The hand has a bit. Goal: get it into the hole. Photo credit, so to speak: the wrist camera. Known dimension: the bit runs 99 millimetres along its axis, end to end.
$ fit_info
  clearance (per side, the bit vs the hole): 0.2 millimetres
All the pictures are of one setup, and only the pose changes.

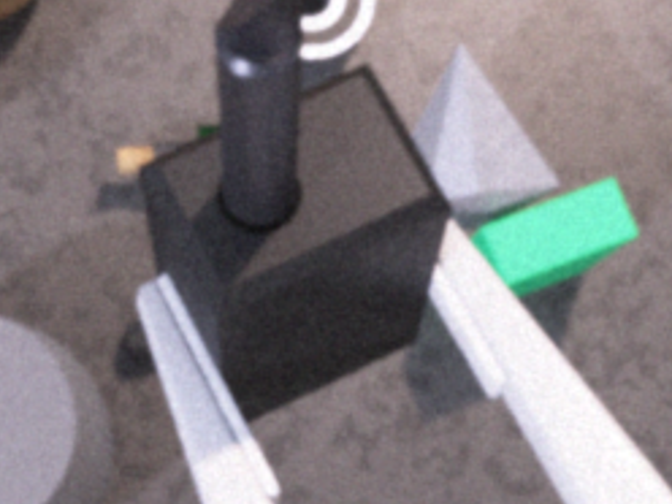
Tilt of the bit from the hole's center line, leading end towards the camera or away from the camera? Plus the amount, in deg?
0°

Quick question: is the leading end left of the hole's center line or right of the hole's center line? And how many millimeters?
0.0 mm

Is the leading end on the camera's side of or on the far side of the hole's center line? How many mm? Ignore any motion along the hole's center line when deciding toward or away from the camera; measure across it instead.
0.0 mm

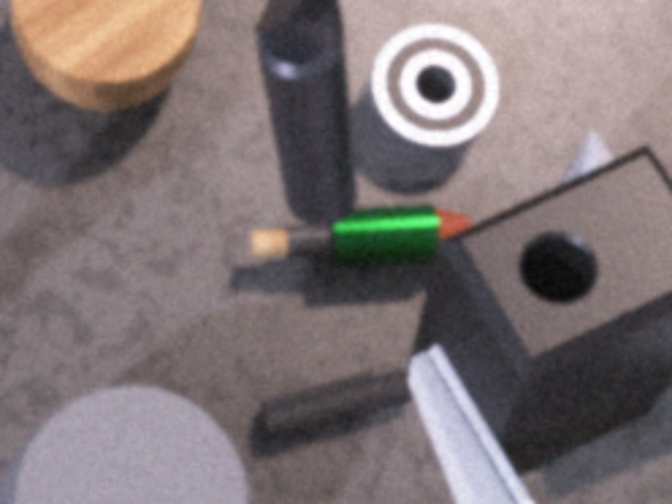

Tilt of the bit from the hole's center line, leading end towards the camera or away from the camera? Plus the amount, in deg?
away, 4°

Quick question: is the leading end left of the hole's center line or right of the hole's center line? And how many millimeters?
left, 34.0 mm

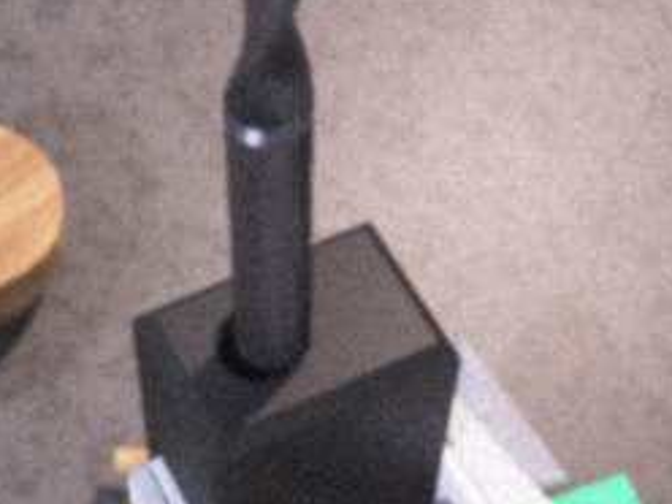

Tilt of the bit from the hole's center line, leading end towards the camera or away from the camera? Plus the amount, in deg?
towards, 2°

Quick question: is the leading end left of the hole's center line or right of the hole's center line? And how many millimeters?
right, 2.0 mm

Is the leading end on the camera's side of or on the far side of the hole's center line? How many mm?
camera's side, 0.1 mm

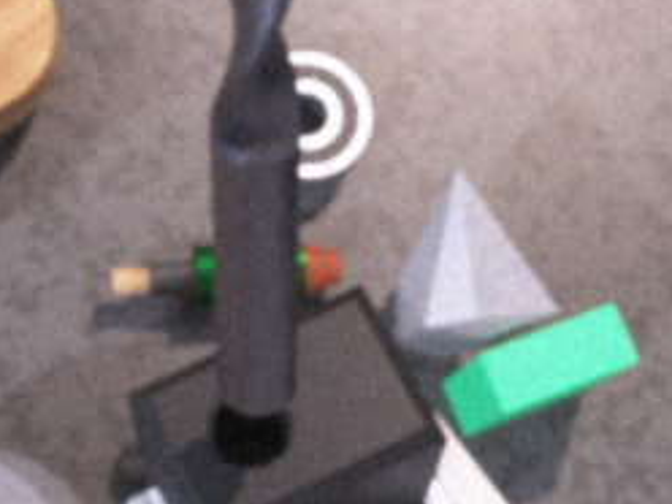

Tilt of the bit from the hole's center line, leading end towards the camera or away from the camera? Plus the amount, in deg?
towards, 20°

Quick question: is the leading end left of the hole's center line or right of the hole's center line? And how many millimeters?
right, 0.9 mm

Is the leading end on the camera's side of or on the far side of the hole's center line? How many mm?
far side, 1.5 mm

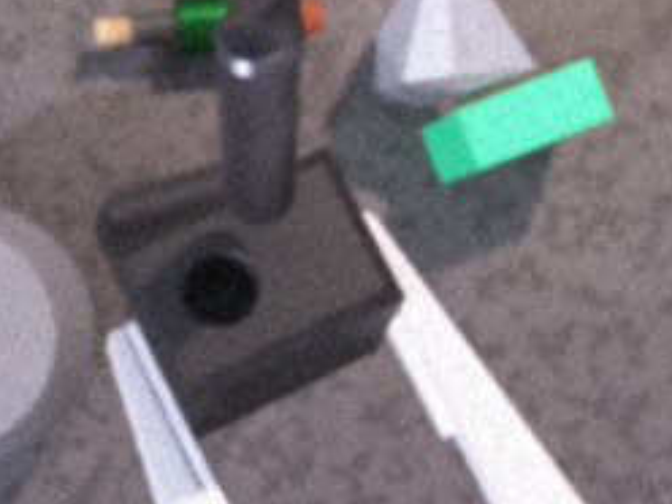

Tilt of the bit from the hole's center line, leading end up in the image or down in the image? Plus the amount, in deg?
down, 10°

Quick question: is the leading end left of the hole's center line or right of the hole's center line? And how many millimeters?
right, 5.4 mm

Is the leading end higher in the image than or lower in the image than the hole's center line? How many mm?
higher, 11.0 mm

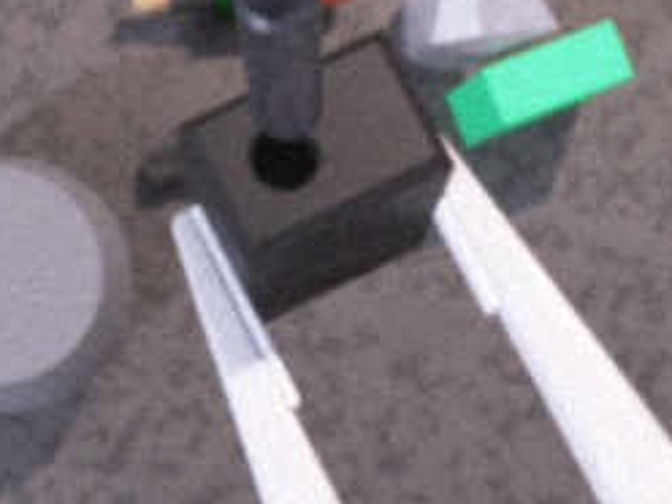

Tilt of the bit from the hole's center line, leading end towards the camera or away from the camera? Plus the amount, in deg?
0°

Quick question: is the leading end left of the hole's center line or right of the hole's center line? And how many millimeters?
0.0 mm

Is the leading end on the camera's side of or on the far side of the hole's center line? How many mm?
0.0 mm

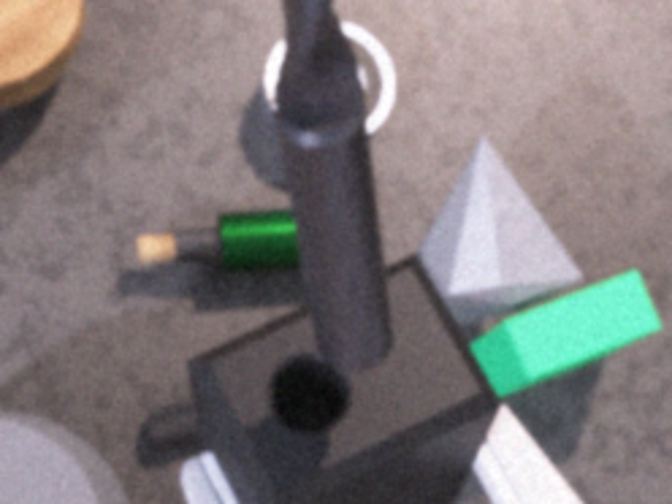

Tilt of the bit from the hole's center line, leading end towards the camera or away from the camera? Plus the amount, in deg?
towards, 16°

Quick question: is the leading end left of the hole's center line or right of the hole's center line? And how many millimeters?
right, 5.2 mm

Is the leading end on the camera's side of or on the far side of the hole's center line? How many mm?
far side, 3.2 mm

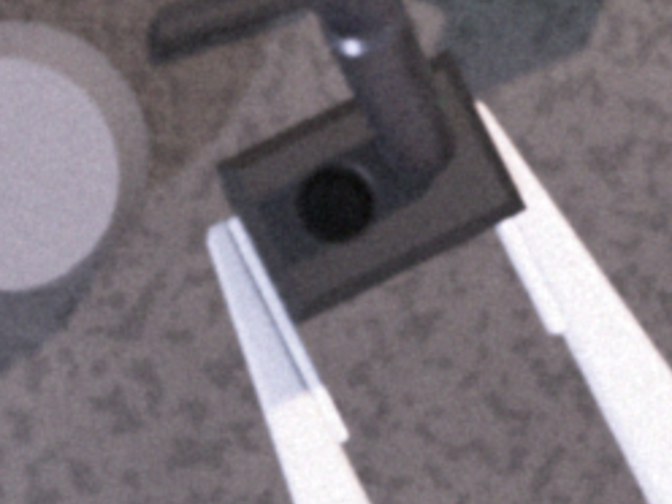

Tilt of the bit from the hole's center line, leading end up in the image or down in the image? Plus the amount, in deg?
down, 14°

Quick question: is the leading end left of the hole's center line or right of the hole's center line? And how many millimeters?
right, 11.1 mm

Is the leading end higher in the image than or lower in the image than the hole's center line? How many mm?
higher, 7.1 mm
